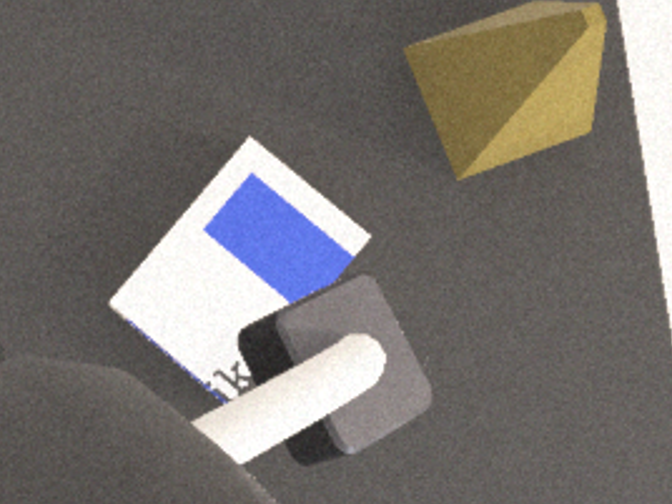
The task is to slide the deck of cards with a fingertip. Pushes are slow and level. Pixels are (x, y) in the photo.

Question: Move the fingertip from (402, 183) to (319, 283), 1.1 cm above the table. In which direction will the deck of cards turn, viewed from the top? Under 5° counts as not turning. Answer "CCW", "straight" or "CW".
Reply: CW

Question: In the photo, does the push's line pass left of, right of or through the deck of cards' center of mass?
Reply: Right of it

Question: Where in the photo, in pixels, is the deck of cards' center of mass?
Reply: (238, 271)

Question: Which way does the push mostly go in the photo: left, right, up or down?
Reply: down
